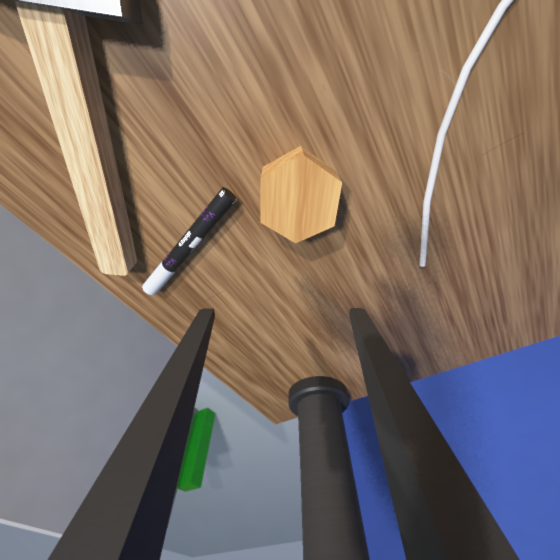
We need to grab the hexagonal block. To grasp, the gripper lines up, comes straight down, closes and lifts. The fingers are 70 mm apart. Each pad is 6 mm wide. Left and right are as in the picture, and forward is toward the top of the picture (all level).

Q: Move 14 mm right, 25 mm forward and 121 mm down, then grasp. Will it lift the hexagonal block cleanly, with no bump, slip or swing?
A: Yes

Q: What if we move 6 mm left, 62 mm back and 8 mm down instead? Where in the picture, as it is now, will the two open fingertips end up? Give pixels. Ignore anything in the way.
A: [221, 371] and [325, 371]

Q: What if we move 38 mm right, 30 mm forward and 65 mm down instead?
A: [286, 209] and [395, 209]
